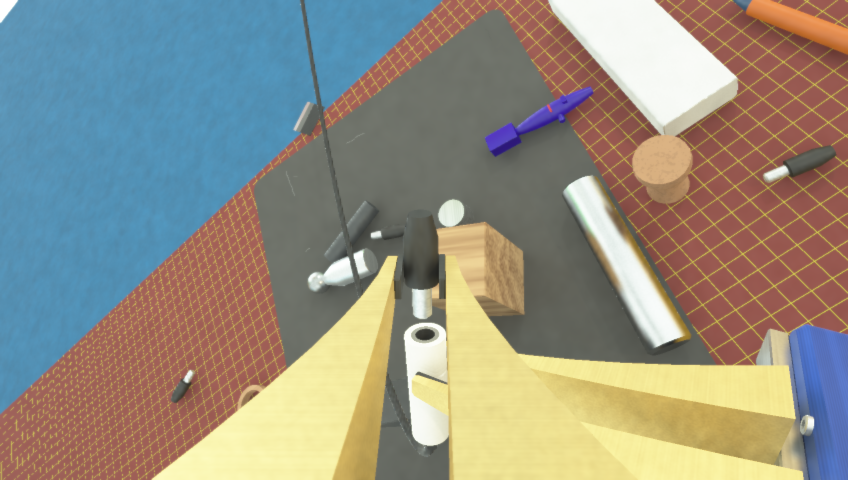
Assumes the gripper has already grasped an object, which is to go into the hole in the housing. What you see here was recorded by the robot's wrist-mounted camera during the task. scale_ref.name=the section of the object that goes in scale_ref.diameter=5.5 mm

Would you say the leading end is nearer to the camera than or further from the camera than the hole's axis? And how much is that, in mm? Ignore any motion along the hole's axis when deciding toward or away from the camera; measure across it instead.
nearer, 7 mm
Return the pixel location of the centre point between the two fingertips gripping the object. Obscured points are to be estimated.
[421, 263]
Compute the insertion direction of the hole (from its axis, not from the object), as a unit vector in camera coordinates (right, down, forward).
[0.05, 0.91, 0.42]
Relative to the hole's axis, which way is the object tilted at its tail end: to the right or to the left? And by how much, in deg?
right, 1.8°
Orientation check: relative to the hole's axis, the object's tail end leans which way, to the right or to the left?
right
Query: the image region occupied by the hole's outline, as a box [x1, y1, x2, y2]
[415, 328, 435, 340]
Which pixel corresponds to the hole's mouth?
[425, 334]
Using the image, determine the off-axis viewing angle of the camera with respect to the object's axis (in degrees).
58.2°
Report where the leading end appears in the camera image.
[422, 315]
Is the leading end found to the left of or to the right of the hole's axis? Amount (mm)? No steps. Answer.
0 mm
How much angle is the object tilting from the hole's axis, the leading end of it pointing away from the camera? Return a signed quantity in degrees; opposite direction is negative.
-1.4
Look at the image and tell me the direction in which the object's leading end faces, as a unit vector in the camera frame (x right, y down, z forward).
[0.02, 0.92, 0.40]
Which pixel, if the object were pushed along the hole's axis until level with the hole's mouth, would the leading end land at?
[424, 348]
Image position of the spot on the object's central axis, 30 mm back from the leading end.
[420, 217]
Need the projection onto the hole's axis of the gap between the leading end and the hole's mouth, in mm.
12 mm
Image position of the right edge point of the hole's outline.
[435, 333]
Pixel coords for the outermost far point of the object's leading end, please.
[422, 311]
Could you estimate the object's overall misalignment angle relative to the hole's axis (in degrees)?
2.3°
